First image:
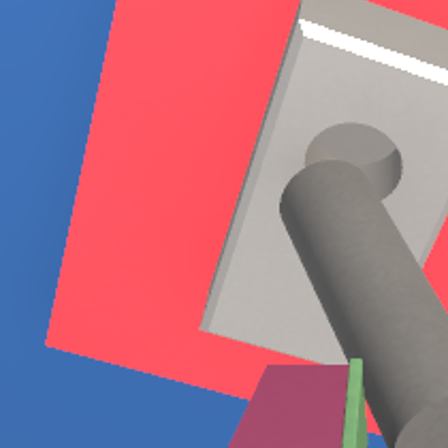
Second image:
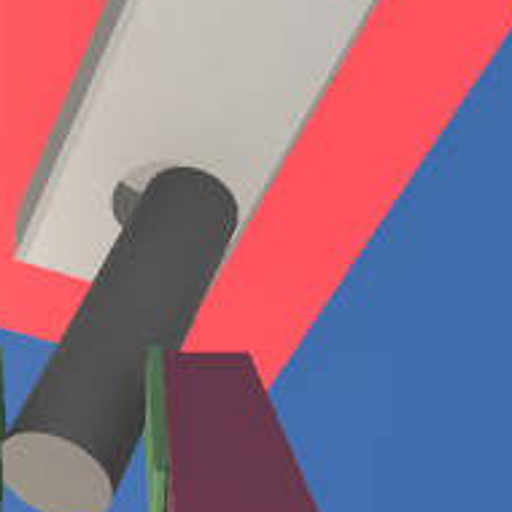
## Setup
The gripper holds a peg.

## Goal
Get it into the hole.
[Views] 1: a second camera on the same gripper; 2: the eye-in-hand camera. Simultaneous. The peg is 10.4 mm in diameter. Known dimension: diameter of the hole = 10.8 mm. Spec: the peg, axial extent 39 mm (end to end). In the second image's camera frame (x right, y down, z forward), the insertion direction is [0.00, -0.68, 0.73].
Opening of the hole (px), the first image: (353, 165)
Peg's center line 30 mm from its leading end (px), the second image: (92, 402)
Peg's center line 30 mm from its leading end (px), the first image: (416, 373)
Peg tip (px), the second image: (190, 208)
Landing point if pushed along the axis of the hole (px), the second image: (188, 186)
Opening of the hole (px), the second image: (161, 202)
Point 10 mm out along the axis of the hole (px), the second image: (165, 260)
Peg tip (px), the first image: (326, 202)

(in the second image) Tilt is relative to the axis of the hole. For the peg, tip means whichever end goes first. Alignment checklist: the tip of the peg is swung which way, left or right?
right
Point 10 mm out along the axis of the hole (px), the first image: (347, 218)
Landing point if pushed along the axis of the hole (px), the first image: (329, 182)
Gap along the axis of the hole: 4.0 mm

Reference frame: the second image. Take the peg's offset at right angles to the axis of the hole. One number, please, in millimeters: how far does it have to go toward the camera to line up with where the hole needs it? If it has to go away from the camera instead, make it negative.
-1.8 mm

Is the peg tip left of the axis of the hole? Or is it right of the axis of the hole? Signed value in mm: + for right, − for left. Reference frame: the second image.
3.0
